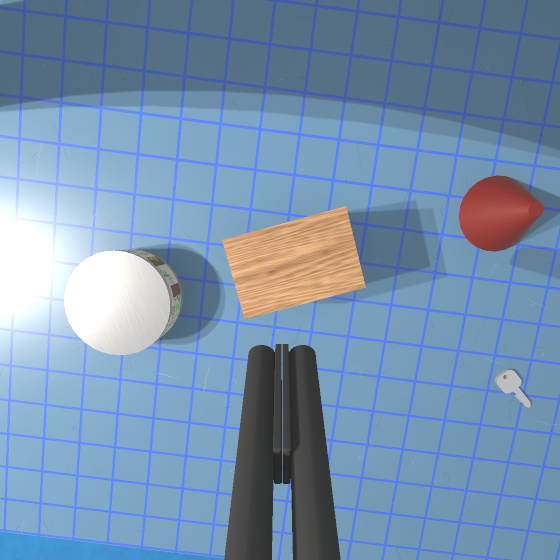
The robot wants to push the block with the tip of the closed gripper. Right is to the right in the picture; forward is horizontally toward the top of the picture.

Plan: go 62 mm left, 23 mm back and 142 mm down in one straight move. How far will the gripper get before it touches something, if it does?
All the way
